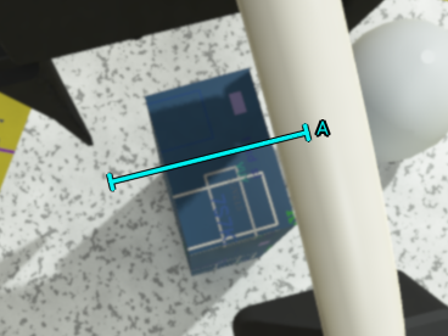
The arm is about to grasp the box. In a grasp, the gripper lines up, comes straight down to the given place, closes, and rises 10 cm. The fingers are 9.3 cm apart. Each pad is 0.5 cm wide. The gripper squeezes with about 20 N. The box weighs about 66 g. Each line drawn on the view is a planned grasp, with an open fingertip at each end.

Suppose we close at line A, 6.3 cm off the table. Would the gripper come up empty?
No.
